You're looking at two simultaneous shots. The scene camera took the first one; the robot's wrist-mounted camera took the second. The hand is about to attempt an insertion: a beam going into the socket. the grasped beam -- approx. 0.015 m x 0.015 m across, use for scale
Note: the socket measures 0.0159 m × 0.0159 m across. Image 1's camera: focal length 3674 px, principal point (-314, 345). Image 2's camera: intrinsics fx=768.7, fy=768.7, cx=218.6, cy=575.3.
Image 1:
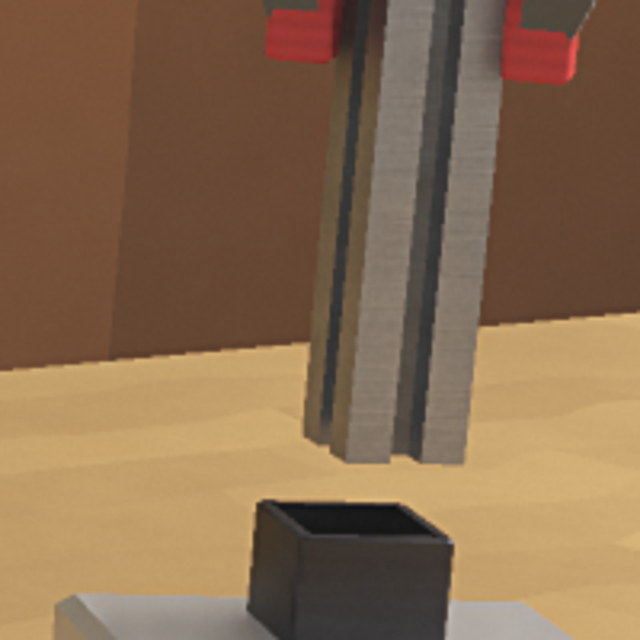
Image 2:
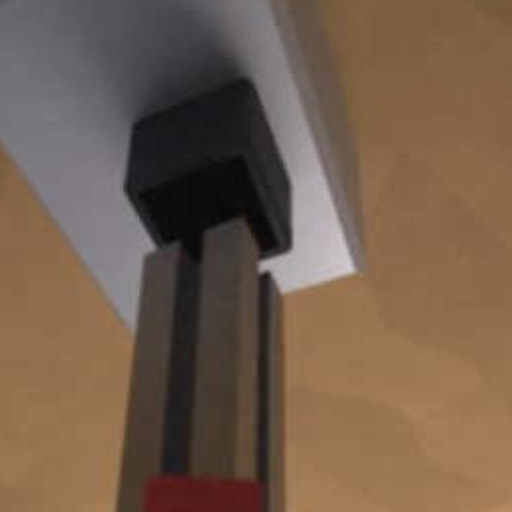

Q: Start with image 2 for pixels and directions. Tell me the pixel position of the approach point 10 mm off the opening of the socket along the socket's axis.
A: (207, 269)
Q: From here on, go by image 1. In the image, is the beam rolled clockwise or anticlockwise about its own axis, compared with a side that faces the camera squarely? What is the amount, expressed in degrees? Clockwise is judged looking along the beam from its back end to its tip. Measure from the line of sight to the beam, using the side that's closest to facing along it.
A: Anticlockwise, 23°
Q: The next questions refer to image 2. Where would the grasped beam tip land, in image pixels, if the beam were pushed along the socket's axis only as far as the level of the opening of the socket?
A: (218, 235)
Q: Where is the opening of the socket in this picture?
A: (210, 220)
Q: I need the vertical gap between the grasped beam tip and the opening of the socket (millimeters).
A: 8.7 mm
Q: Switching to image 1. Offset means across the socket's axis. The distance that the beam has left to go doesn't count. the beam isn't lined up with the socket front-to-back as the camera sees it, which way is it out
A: back, away from the camera
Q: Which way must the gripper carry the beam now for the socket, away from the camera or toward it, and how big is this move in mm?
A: Toward the camera, 0.9 mm.
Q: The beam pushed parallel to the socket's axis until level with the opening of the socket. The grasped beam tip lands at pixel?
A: (375, 519)
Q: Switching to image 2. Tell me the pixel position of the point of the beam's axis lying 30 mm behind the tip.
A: (207, 446)
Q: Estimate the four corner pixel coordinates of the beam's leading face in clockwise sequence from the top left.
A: (144, 254), (242, 216), (284, 297), (193, 328)
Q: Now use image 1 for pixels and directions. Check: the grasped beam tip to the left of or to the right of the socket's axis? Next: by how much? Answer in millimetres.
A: Right, 2.5 mm
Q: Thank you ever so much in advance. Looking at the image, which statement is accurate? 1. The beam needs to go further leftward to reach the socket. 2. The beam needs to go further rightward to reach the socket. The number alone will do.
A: 1
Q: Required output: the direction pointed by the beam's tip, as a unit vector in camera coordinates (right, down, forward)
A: [-0.06, 0.98, 0.19]
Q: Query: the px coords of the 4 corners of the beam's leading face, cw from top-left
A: (301, 435), (416, 437), (464, 465), (345, 463)
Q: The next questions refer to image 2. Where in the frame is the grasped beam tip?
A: (215, 276)
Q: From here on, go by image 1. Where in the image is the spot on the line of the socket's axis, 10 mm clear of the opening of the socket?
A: (361, 438)
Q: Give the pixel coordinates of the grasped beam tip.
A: (381, 450)
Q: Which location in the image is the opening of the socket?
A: (354, 519)
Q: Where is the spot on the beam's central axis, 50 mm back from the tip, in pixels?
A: (420, 38)
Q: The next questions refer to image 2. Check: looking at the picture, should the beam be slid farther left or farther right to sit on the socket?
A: Farther left
